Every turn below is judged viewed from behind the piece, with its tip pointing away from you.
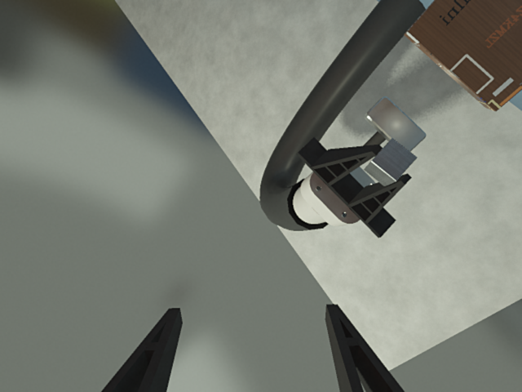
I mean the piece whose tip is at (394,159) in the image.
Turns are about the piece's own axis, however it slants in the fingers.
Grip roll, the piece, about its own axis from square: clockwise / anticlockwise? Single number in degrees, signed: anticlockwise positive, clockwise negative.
-5
